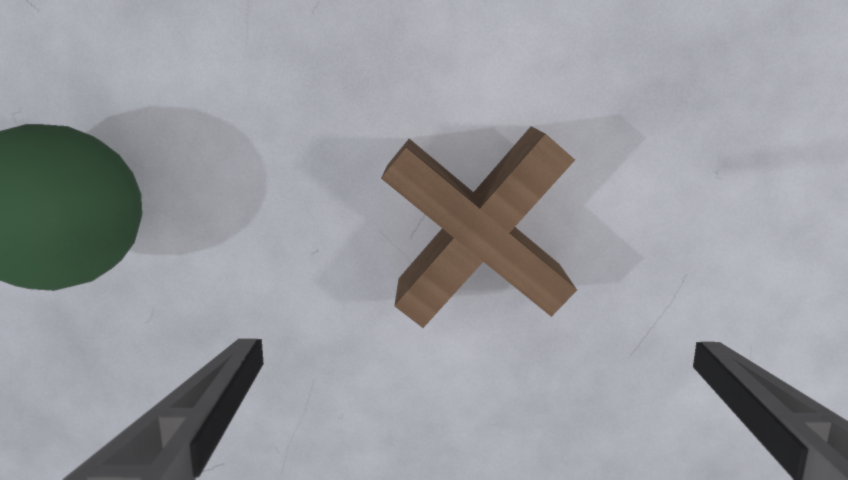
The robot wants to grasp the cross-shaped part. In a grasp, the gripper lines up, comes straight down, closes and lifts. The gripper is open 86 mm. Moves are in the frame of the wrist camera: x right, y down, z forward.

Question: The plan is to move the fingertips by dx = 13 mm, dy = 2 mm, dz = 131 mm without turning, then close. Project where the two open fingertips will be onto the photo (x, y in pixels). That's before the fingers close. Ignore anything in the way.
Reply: (378, 298) and (582, 299)

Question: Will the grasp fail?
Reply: Yes.
